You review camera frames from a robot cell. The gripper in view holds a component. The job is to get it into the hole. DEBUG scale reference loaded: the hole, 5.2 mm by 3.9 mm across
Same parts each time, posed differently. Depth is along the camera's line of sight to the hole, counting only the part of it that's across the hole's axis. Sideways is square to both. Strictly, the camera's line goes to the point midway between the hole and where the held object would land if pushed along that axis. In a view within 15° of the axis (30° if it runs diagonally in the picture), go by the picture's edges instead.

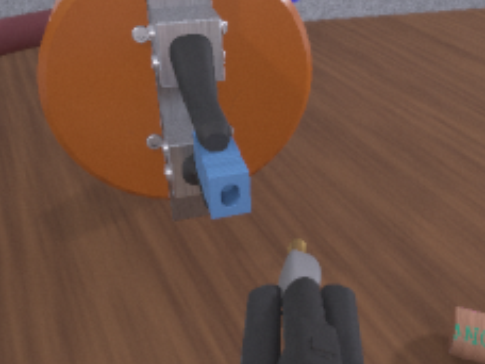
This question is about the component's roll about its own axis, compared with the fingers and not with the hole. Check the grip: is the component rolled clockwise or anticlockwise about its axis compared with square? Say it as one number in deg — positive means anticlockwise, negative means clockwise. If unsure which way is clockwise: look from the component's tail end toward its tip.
-21
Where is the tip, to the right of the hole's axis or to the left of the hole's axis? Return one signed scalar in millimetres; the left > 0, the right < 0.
-7.9
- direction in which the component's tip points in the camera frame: [-0.05, -0.20, 0.98]

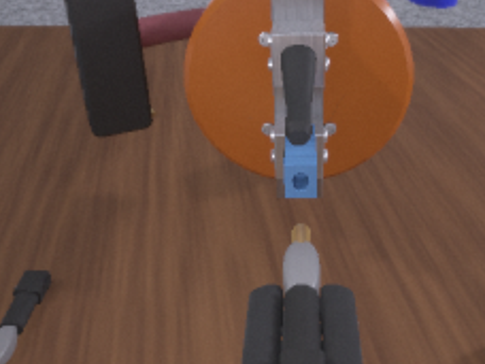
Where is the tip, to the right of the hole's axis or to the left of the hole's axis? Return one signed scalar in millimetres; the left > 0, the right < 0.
0.0
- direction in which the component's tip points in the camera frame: [-0.01, -0.42, 0.91]

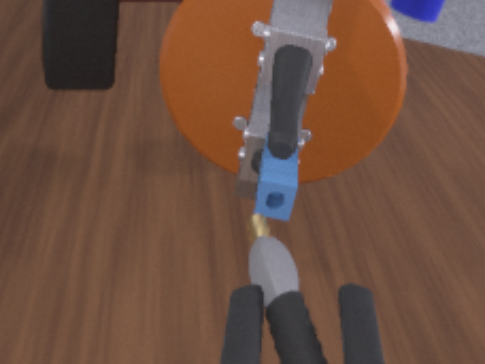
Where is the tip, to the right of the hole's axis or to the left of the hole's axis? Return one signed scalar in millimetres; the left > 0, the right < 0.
3.8
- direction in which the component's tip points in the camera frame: [-0.30, -0.59, 0.75]

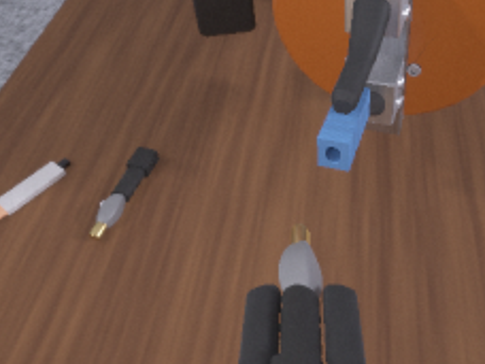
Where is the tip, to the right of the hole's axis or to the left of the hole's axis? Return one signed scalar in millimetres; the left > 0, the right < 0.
0.4
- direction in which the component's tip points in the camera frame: [-0.01, -0.42, 0.91]

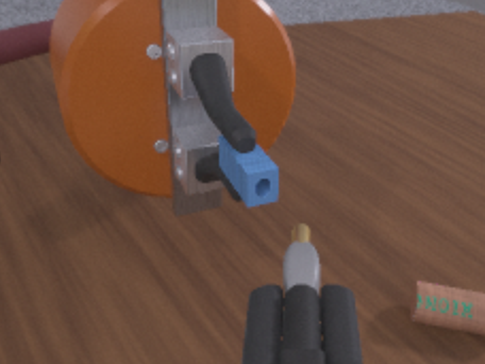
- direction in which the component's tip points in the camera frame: [-0.01, -0.42, 0.91]

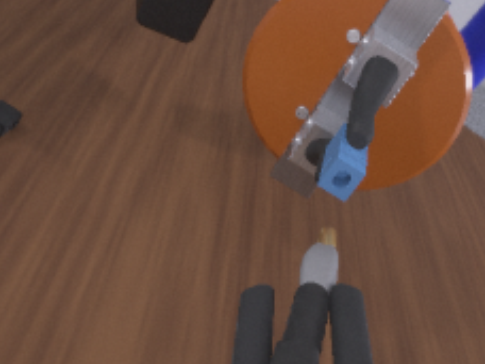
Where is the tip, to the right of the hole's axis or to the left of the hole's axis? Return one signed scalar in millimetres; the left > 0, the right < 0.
1.0
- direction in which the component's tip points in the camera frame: [0.18, -0.37, 0.91]

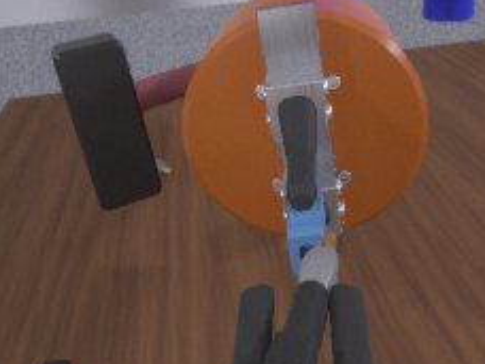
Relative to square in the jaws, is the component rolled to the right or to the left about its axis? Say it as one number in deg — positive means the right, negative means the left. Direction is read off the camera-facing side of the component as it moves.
0
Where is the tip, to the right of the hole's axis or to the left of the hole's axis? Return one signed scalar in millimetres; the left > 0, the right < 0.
-4.6
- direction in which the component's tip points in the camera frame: [0.19, -0.31, 0.93]

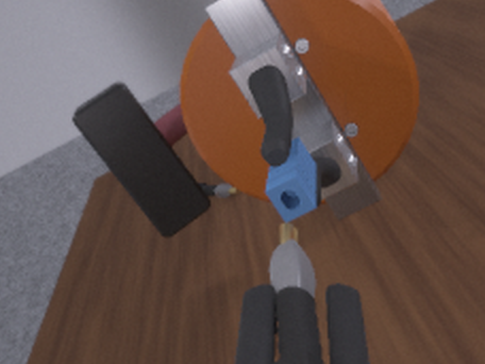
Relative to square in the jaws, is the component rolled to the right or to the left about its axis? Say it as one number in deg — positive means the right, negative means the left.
-31
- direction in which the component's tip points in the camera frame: [-0.09, -0.44, 0.89]
